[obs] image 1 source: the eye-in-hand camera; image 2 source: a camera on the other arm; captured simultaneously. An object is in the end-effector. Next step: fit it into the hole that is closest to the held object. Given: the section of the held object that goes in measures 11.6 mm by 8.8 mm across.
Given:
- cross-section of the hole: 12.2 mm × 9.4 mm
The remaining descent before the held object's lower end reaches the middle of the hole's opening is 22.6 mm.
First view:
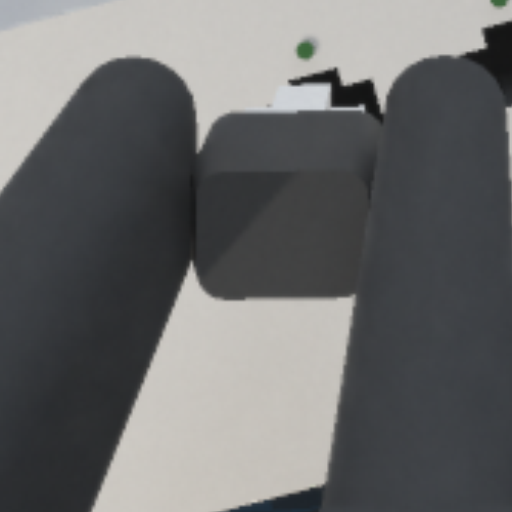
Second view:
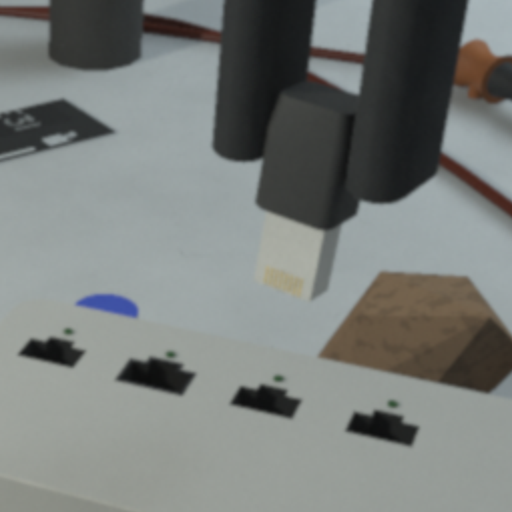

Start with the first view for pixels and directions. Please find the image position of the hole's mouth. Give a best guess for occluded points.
(327, 123)
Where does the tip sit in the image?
(305, 139)
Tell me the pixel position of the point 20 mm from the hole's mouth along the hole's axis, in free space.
(313, 179)
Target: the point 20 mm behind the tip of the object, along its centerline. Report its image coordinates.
(294, 188)
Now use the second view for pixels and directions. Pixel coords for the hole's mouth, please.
(265, 402)
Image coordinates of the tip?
(290, 286)
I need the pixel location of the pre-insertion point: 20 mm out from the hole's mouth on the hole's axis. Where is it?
(276, 310)
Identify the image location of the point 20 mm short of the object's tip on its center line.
(310, 184)
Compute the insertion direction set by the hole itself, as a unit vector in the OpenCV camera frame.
[0.02, 0.81, 0.59]
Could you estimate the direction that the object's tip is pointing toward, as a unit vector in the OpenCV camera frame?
[-0.06, 0.83, 0.55]
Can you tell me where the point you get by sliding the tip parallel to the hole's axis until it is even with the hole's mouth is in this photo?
(277, 390)
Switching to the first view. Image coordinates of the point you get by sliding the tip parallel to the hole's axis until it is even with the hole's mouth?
(323, 79)
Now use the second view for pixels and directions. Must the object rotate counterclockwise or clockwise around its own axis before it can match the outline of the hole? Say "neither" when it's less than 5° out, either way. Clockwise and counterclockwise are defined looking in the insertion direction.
counterclockwise
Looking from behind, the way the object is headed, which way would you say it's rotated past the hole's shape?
Clockwise.
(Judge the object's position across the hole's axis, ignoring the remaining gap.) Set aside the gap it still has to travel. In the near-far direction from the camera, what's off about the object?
It's too far from the camera.
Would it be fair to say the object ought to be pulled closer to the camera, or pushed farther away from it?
pulled
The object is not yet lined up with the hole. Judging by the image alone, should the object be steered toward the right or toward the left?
Toward the left
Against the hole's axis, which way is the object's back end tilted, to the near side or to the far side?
far side
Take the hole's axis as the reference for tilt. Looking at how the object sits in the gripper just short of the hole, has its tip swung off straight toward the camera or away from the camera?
Its tip has swung 3° toward the camera.
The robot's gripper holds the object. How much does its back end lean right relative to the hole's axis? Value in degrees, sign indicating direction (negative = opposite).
4
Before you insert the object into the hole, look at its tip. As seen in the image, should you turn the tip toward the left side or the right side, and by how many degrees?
The right side, 4 degrees
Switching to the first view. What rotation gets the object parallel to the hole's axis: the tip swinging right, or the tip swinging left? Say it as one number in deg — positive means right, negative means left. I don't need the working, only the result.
1
